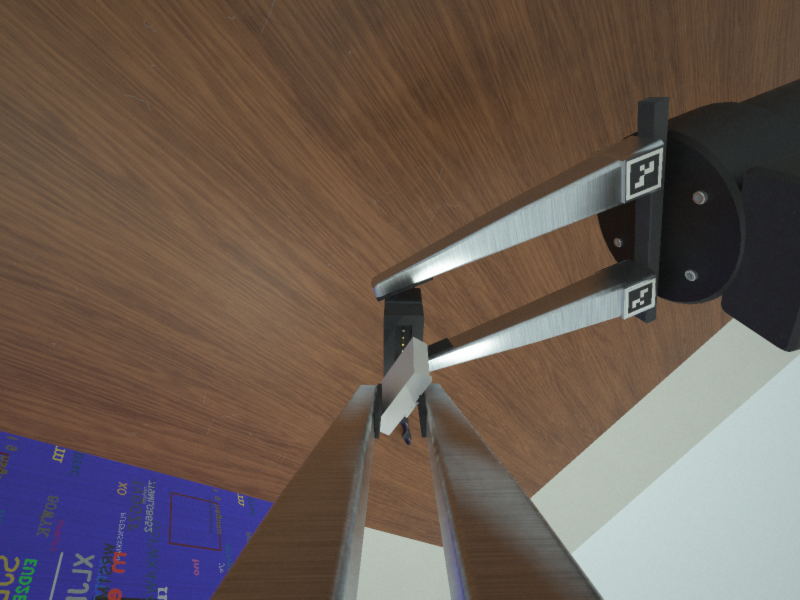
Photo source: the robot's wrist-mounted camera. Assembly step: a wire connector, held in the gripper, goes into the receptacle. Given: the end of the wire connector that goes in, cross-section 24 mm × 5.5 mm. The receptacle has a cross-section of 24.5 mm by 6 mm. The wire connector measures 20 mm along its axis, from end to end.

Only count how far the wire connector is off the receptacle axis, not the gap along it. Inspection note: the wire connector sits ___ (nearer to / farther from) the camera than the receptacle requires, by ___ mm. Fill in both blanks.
Nearer to, 3 mm
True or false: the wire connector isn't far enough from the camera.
True
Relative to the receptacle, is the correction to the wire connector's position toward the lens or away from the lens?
Away from the lens
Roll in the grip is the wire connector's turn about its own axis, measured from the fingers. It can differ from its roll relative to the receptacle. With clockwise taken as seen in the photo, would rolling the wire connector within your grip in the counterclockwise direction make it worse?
No
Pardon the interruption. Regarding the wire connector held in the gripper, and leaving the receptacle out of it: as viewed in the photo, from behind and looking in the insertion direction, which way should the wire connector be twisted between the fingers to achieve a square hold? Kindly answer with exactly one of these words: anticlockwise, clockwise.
anticlockwise
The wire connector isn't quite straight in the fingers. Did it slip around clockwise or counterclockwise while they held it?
It slipped around clockwise, 31 degrees.
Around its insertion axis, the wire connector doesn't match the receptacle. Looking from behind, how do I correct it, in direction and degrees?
Counter-clockwise by 29°
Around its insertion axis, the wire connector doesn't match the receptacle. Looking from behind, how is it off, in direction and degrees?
Clockwise by 29°
